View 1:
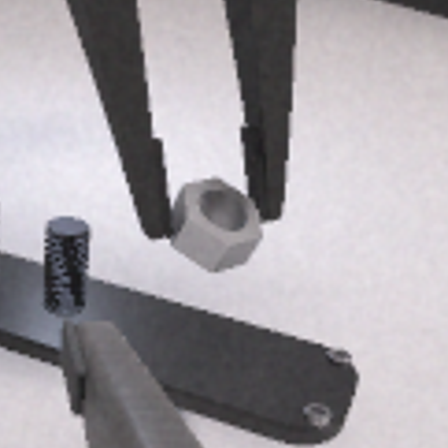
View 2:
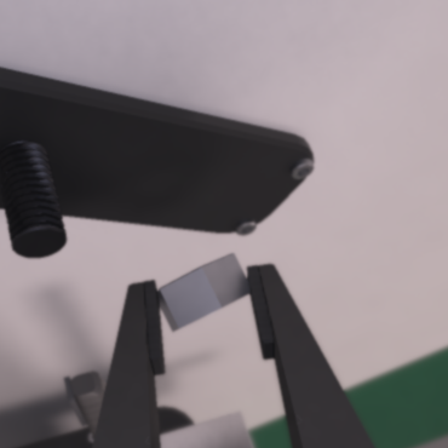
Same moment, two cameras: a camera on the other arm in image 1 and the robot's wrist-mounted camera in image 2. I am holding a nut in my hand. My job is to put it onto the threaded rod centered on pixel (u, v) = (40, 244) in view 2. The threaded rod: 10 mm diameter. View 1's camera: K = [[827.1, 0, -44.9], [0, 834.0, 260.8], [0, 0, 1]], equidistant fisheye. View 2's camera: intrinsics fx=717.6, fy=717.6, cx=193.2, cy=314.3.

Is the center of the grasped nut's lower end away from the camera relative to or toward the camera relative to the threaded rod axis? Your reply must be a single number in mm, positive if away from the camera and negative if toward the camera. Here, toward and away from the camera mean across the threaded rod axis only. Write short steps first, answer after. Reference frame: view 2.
View 2: leading end at (192, 273), threaded rod at (40, 244)
View 1: leading end at (206, 239), threaded rod at (68, 225)
Let g be the gap along the axis, d the offset away from view 2's camera, and s the offset to the right in view 2
s ≈ 25.7 mm
In view 2 it looks 10.8 mm out along the axis: 0.84 g + 0.54 d - 0.06 s = 10.8
In view 1 it looks -1.2 mm out along the axis: 0.91 g - 0.41 d + 0.06 s = -1.2
Solving: g = 4.3 mm, d = 16.2 mm
So: 16.2

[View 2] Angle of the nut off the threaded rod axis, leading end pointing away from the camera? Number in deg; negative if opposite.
-23

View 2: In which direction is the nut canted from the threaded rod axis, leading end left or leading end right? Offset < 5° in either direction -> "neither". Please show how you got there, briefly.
Leading end at (192, 273)
10 mm back along its center line: (215, 319)
If it were straight, that would be at (206, 318)
The difference has a component of 10.5 px right
At about 5.19 px/mm, that's 10.5 / 5.19 = 2.0 mm
Its back end leans asin(2.0 / 10) = 12° that way, so its leading end points left
So: Left
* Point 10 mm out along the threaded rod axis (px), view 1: (70, 181)
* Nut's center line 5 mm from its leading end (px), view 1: (216, 222)
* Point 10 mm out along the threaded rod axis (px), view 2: (50, 293)
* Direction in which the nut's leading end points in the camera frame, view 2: [-0.45, -0.90, 0.01]
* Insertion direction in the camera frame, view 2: [-0.26, -0.87, 0.42]
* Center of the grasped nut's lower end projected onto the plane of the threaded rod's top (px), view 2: (186, 254)
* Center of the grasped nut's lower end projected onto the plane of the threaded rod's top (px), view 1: (203, 259)

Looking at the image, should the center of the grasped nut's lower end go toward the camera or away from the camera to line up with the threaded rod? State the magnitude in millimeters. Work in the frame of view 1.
Away, 10.1 mm

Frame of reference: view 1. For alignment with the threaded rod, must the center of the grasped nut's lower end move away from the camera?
Yes

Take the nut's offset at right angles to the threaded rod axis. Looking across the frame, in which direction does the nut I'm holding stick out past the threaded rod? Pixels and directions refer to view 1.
To the right.

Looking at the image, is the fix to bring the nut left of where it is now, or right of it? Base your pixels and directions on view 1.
The fix is to bring it left.
